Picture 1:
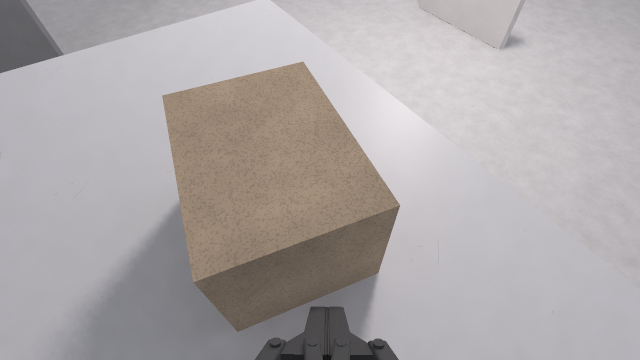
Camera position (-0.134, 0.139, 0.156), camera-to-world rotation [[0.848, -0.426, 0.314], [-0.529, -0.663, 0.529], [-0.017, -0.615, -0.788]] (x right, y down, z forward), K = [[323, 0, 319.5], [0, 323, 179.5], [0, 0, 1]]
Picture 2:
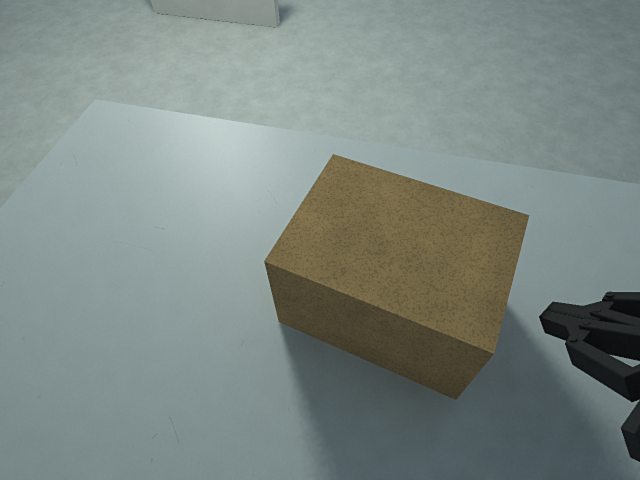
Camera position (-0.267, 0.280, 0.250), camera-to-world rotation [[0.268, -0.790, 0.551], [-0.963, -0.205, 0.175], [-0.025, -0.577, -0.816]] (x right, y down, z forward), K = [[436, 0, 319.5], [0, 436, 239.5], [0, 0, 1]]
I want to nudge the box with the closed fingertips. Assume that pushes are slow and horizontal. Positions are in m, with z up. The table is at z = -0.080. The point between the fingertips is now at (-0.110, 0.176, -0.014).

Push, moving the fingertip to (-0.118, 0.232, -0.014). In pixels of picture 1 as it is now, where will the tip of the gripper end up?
(264, 242)

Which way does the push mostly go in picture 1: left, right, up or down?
up

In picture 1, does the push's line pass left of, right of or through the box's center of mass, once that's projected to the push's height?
Left of it

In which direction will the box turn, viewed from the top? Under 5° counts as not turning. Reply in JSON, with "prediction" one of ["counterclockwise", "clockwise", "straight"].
{"prediction": "clockwise"}

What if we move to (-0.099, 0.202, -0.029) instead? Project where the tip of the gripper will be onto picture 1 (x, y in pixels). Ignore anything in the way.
(320, 276)

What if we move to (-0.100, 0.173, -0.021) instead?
(348, 318)
